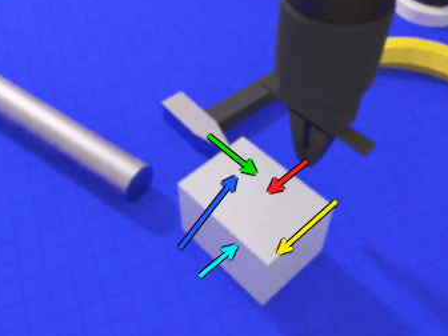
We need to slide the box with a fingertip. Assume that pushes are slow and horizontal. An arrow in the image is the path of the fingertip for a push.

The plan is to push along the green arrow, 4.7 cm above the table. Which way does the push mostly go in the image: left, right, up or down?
right

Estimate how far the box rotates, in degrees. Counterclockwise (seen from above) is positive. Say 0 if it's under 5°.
-18
